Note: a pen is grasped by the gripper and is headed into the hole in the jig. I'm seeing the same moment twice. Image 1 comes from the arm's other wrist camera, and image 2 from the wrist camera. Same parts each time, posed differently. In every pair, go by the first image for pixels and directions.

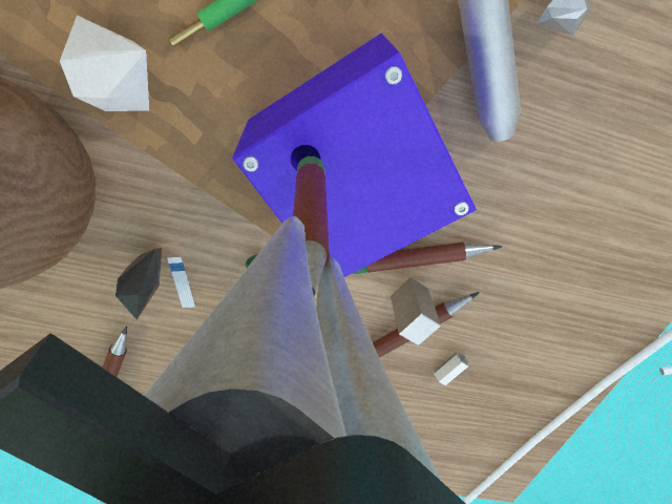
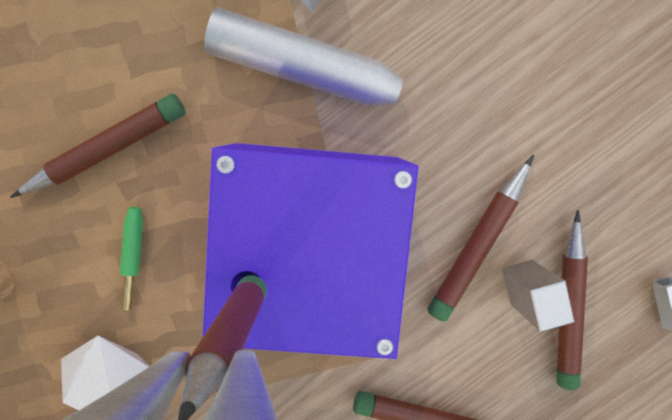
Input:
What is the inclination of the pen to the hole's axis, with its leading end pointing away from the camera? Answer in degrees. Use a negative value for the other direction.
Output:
2
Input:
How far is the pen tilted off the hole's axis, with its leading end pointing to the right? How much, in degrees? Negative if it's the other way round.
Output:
0
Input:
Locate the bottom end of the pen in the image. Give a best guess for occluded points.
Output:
x=311, y=168
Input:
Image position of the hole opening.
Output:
x=305, y=159

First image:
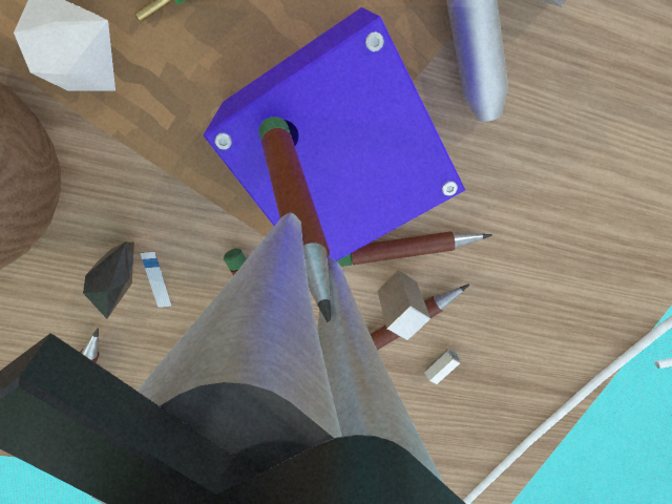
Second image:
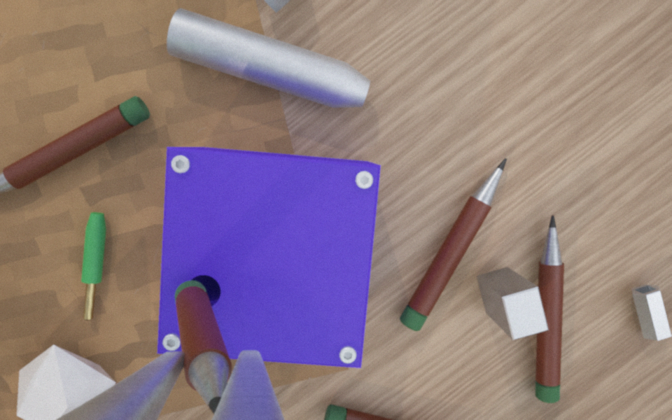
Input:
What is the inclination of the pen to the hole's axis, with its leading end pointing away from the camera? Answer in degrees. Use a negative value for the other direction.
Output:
-12
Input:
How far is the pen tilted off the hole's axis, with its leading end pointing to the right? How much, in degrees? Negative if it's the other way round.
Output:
-13
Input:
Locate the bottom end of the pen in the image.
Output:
x=273, y=128
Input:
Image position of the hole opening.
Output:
x=282, y=135

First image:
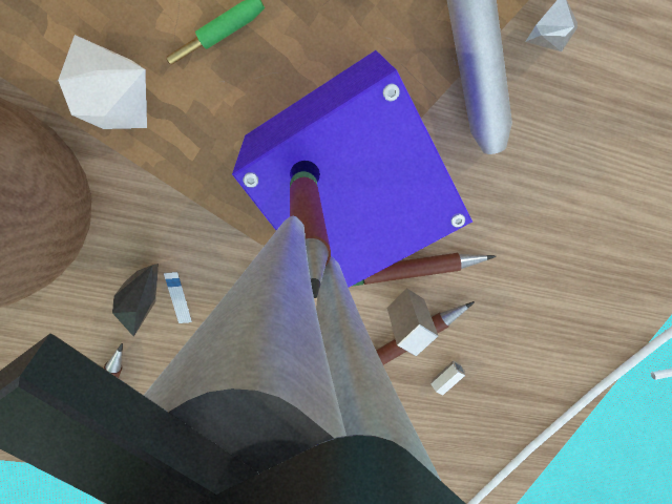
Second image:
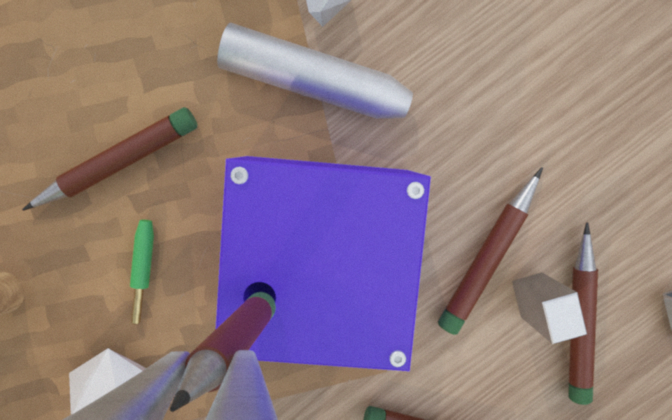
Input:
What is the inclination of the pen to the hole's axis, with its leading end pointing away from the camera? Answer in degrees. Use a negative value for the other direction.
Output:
6
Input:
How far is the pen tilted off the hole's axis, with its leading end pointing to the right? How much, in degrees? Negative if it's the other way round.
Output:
-1
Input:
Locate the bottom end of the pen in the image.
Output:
x=303, y=184
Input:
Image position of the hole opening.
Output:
x=305, y=174

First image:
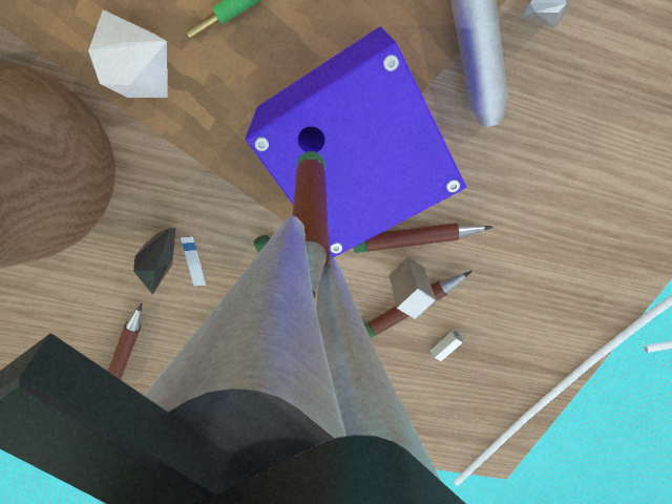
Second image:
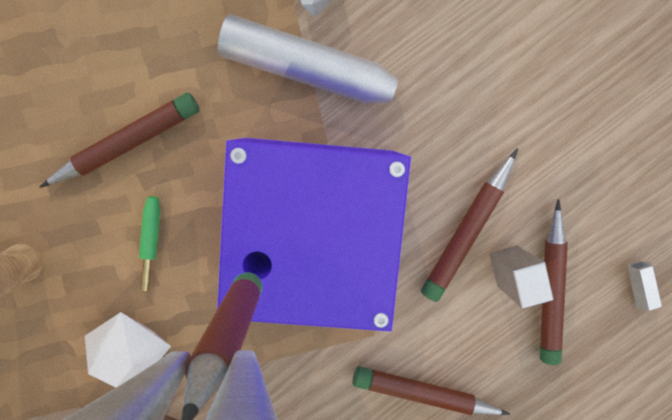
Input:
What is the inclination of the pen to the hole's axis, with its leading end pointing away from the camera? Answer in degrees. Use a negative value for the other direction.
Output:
0
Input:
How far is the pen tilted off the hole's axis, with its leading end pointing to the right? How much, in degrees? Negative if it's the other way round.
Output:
0
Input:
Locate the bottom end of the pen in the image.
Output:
x=310, y=163
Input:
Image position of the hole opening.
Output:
x=311, y=140

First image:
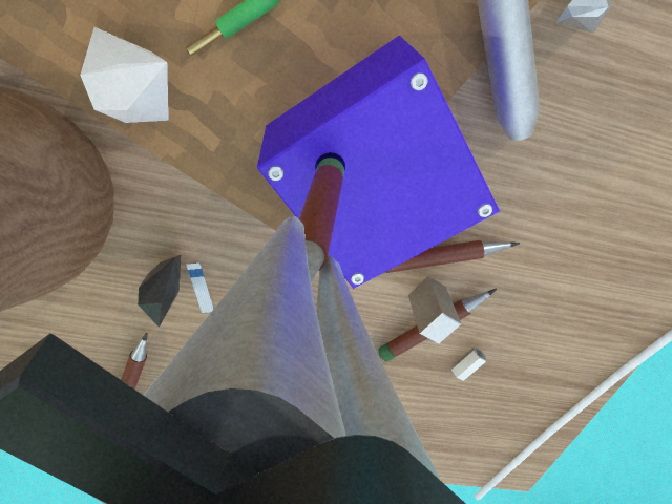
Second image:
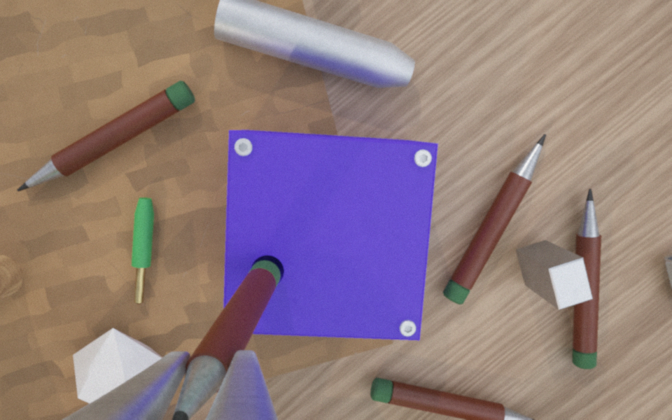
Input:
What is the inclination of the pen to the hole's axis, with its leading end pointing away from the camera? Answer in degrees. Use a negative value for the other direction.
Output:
4
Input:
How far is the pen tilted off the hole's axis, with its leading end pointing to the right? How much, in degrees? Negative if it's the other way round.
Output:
8
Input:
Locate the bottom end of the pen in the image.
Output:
x=330, y=170
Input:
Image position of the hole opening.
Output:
x=330, y=166

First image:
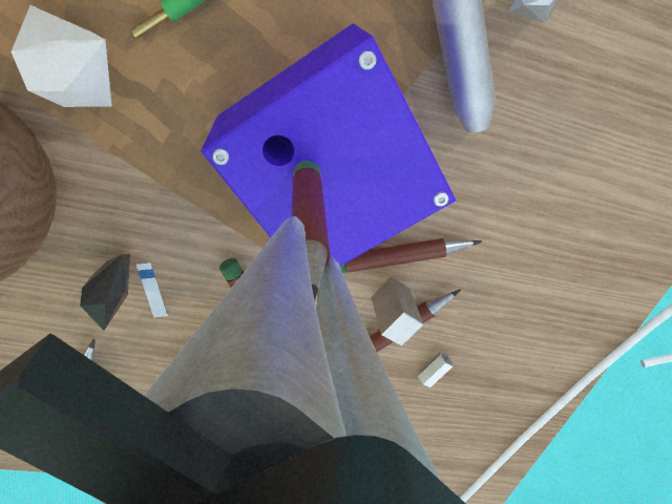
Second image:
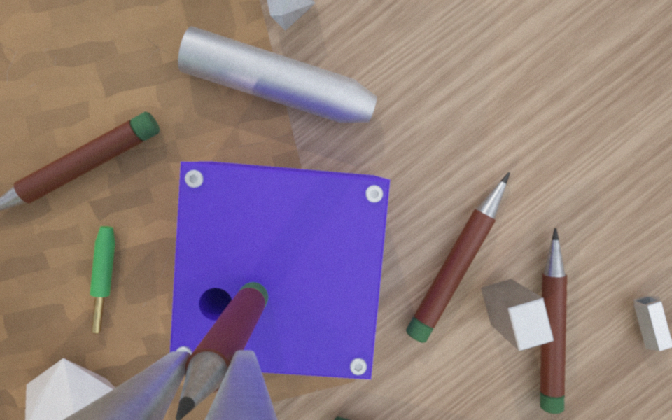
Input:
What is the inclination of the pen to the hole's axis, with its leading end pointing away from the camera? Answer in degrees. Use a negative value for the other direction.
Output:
2
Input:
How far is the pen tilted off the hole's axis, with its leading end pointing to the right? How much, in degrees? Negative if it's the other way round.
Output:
2
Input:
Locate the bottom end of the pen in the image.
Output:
x=306, y=173
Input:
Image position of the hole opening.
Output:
x=278, y=150
